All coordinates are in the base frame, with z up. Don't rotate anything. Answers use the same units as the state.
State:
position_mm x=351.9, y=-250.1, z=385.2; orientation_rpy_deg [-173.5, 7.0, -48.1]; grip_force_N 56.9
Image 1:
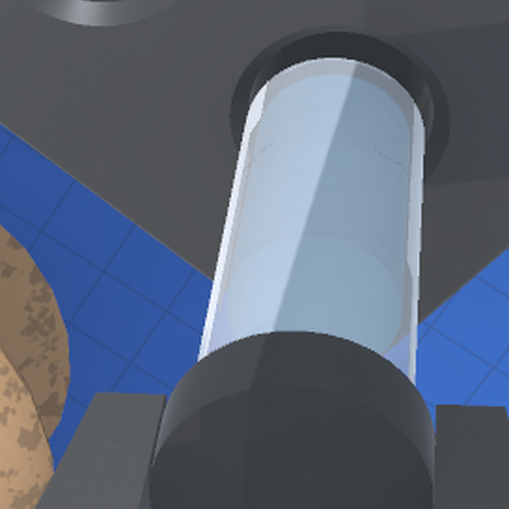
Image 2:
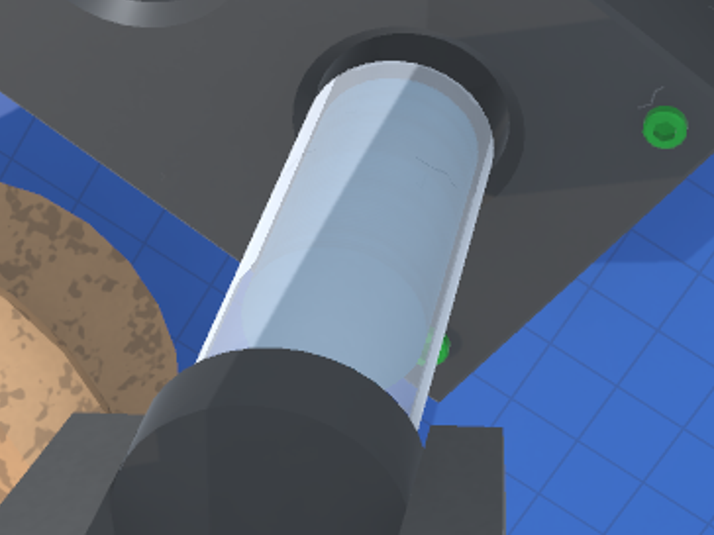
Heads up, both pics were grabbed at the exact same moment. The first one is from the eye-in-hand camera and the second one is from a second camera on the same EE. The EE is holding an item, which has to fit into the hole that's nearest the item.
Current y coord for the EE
-250.1
